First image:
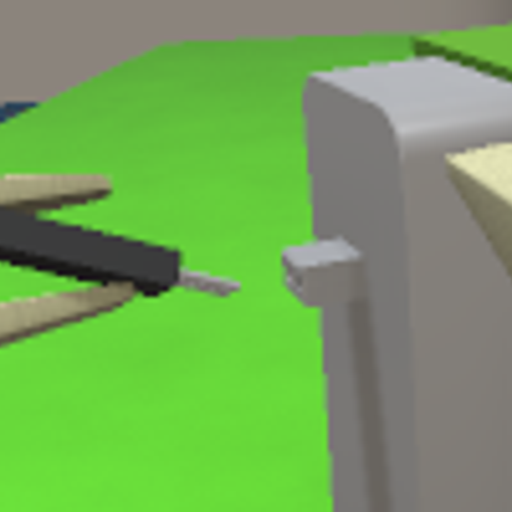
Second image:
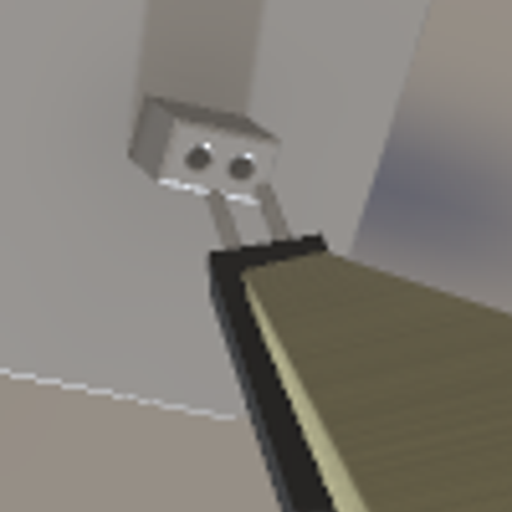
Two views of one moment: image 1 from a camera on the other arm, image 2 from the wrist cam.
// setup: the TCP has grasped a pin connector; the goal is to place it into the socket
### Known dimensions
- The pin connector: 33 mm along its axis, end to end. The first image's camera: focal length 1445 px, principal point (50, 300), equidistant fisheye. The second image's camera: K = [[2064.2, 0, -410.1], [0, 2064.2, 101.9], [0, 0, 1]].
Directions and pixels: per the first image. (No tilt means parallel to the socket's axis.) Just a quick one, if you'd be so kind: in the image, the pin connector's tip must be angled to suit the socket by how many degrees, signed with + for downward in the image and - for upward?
-21.8°
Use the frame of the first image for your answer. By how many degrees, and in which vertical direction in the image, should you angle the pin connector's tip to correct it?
21.8° up
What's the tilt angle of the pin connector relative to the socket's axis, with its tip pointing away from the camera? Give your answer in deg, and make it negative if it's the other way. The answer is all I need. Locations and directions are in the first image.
+6.5
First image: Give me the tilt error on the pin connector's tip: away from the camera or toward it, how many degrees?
Away from the camera, 6.5°
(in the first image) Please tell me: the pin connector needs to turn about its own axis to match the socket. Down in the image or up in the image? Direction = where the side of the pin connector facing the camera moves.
Down
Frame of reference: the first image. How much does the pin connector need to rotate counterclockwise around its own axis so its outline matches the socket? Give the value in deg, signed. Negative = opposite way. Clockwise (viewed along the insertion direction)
-27.1
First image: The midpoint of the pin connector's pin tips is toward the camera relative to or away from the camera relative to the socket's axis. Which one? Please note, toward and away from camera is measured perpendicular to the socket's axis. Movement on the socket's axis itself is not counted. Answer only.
Toward
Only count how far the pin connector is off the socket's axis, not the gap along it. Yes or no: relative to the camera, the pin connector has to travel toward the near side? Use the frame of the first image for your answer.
No
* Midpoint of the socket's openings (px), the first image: (292, 278)
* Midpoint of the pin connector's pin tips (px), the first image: (232, 289)
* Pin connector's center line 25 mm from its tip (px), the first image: (36, 244)
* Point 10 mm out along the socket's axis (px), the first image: (215, 291)
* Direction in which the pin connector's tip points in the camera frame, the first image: [0.96, 0.22, 0.19]
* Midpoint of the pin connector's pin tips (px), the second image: (238, 192)
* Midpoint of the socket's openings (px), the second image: (220, 163)
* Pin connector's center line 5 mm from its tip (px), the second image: (254, 235)
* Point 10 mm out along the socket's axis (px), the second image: (267, 199)
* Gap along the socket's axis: 8 mm
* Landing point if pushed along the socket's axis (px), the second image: (202, 163)
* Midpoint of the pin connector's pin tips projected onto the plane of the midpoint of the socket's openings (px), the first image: (295, 278)
